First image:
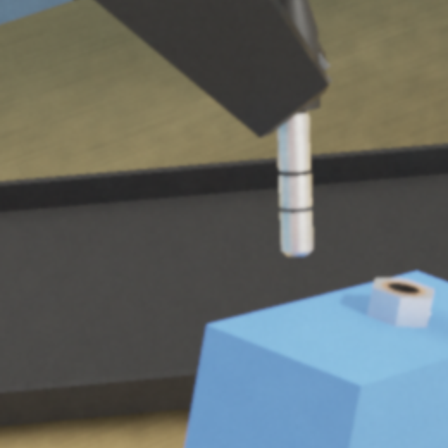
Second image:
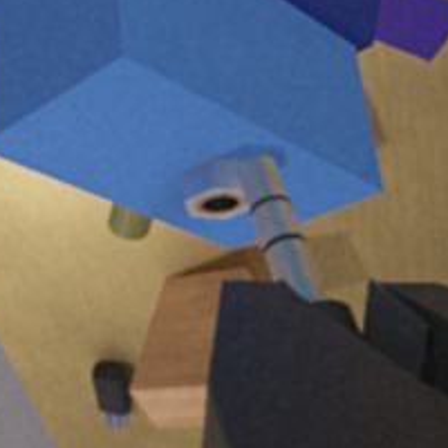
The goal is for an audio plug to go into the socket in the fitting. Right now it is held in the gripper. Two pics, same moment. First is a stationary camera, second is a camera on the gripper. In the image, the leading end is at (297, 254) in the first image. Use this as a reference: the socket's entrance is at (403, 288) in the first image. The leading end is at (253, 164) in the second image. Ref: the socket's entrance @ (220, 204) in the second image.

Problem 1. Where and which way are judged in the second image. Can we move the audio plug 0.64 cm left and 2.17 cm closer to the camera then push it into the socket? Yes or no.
No. That move goes the wrong way. Swing the audio plug's rear end 10° left and 9° farther from the camera, pivoting on its leading end. Move the audio plug 0.64 cm left and 2.17 cm farther from the camera. Then guide it straight in.
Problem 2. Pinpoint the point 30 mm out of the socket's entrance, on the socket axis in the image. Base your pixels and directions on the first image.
(431, 149)
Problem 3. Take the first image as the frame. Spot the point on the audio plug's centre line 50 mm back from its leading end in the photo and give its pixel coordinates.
(289, 9)
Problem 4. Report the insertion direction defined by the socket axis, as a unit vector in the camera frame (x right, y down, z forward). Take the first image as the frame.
[-0.21, 0.96, 0.20]
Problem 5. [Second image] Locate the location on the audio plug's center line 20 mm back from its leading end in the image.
(291, 263)
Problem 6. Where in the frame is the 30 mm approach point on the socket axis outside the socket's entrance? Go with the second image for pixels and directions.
(237, 358)
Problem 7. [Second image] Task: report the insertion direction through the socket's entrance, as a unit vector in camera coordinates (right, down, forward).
[0.01, -0.90, 0.43]
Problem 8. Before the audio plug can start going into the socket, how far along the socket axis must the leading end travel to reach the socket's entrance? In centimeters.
0.38 cm
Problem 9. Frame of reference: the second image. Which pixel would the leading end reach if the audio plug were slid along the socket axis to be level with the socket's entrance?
(251, 144)
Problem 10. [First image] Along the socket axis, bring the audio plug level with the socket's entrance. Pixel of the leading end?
(294, 271)
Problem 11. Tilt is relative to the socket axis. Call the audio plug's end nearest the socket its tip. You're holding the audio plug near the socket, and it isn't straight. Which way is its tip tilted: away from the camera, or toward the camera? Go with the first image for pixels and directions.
toward
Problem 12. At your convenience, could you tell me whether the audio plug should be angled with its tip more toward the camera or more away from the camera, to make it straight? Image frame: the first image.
Away
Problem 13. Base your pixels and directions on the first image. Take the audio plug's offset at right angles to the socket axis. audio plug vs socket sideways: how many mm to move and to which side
22.5 mm, right
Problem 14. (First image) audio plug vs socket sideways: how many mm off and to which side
22.5 mm, left
